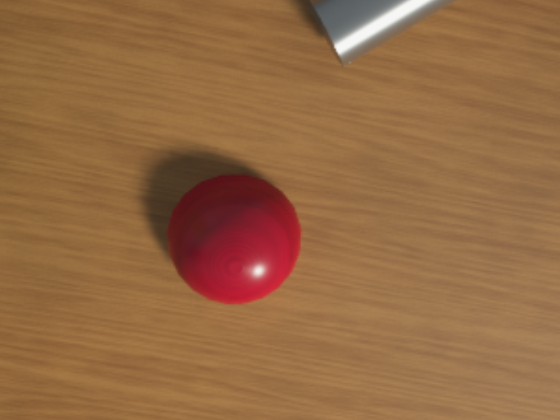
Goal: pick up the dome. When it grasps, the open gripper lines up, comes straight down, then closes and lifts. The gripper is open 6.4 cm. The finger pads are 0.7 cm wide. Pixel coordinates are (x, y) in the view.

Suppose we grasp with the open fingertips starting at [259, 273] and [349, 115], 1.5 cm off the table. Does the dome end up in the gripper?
No
